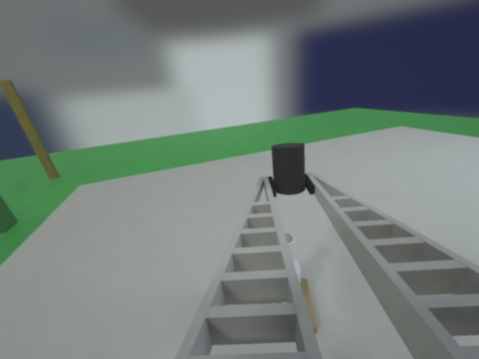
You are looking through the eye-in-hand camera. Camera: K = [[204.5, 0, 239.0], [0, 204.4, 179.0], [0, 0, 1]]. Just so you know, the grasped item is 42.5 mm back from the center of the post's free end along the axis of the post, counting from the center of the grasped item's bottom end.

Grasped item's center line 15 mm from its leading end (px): (288, 161)
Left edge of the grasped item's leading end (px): (274, 190)
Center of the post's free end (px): (285, 237)
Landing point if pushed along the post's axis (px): (288, 251)
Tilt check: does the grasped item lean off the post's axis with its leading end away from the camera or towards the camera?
Towards
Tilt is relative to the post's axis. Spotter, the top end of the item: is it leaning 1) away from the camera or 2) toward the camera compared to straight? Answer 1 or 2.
1
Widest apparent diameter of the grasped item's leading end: 31 px
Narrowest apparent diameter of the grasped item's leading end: 11 px
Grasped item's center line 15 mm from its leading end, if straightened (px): (289, 162)
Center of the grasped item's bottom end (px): (289, 189)
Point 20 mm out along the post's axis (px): (285, 212)
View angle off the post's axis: 49 degrees
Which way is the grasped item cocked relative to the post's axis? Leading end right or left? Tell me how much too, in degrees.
3 degrees right
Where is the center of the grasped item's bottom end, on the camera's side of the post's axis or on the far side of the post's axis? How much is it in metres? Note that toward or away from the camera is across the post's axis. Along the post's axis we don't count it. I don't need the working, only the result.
0.012 m to the camera's side
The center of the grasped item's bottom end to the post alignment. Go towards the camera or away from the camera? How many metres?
0.012 m away
